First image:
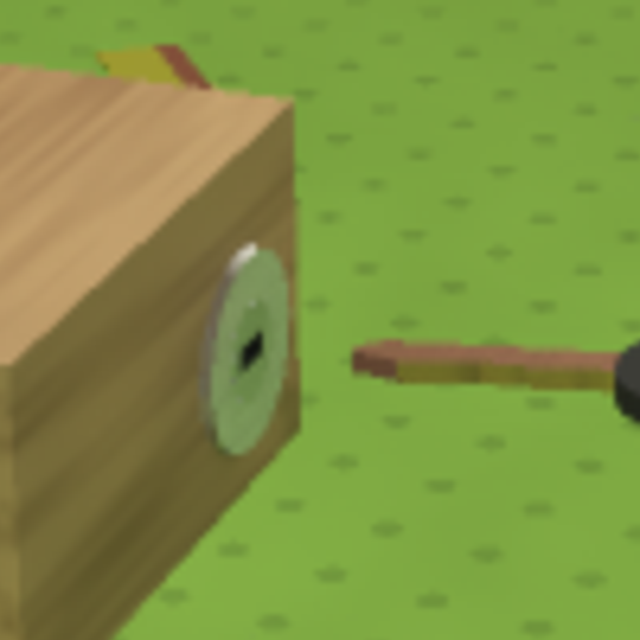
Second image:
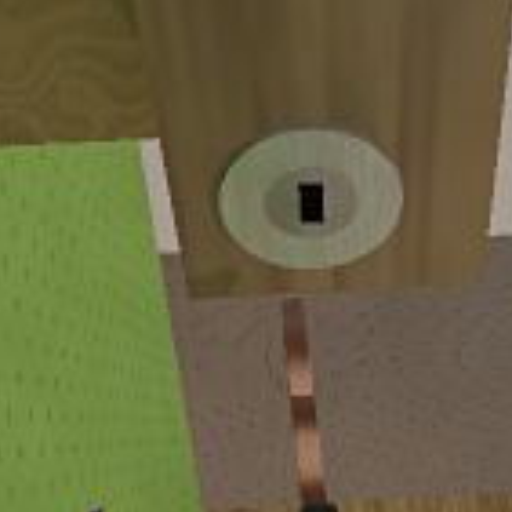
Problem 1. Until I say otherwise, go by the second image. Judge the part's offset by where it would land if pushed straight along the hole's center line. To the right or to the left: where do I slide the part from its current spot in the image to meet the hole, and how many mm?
To the right, 3.3 mm
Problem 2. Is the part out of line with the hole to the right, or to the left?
left
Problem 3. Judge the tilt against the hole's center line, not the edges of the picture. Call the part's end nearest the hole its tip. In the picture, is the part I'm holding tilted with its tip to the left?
Yes
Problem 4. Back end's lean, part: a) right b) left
a
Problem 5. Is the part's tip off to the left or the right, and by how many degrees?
The left, 3°
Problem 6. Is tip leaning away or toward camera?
toward
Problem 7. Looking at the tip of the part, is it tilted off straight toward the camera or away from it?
Toward
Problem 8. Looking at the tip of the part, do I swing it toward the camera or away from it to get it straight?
Away
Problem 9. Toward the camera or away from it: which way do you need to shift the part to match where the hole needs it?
Toward
